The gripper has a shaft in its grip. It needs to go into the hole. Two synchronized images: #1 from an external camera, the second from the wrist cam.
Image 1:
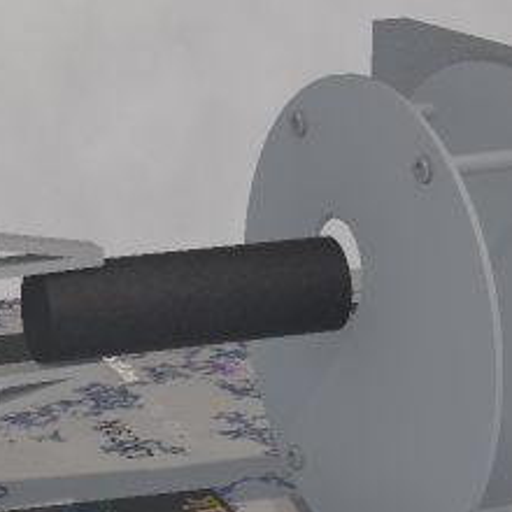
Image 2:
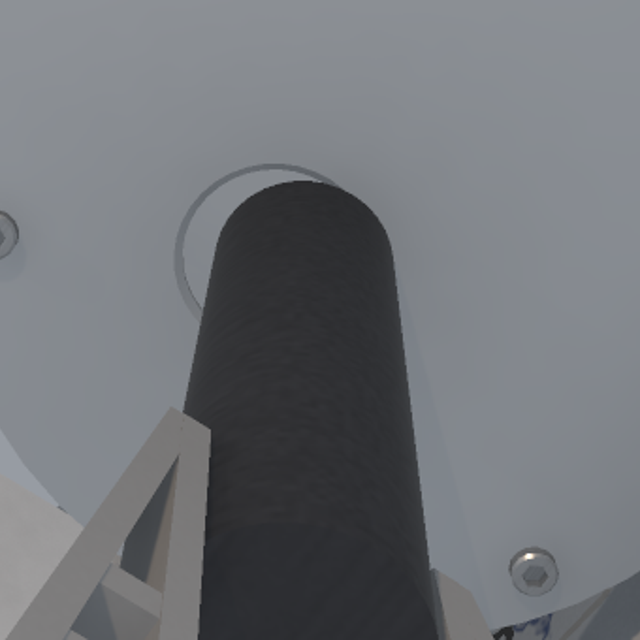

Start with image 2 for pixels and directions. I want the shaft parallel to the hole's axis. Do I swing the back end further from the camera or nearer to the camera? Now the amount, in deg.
4 degrees nearer
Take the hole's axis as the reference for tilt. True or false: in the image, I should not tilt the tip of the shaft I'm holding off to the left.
False
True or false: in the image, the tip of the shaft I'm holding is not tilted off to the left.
True
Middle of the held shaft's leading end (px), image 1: (331,283)
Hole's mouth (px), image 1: (334,268)
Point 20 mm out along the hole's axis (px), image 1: (263,277)
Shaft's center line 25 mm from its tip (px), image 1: (238,293)
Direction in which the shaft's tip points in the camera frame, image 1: [0.94, -0.10, 0.32]
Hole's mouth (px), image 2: (274,260)
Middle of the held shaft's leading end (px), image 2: (303,265)
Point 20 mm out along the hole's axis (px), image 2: (275,316)
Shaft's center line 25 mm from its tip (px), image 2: (300,350)
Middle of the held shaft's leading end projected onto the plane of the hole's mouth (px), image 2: (303,259)
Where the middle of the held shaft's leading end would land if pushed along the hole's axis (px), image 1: (339,282)
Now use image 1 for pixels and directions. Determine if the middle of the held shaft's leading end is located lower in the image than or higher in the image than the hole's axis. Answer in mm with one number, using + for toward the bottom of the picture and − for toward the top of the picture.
3.6
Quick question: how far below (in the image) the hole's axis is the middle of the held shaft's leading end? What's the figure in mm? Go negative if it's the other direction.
3.6
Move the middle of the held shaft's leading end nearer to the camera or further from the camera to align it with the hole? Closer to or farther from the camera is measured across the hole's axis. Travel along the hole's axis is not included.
Further
